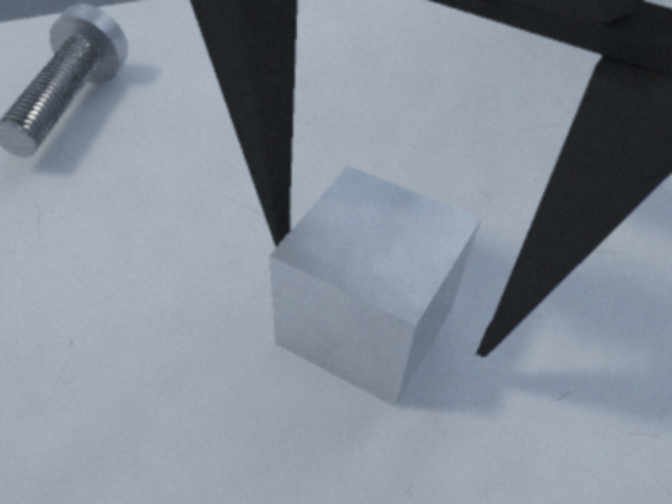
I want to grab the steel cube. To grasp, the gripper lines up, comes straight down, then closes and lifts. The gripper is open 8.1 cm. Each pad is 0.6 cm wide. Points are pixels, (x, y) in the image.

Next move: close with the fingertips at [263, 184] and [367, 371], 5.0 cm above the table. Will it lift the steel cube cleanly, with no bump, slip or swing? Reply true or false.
false
